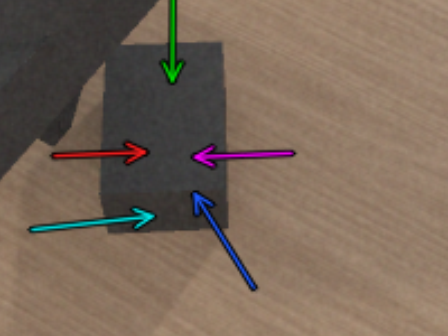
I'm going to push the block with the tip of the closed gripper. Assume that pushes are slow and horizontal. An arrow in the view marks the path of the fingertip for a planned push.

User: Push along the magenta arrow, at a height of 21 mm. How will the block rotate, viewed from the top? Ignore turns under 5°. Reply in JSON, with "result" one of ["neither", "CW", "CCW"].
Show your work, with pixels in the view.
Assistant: The push goes from (292, 153) to (195, 157).
In the view, it goes mostly left.
The center of mass is at (166, 135). Projected to the push's height, it's at (164, 123).
The push's line passes below the center of mass.
Pushing left, below the center of mass, turns it clockwise.
Answer: {"result": "CW"}
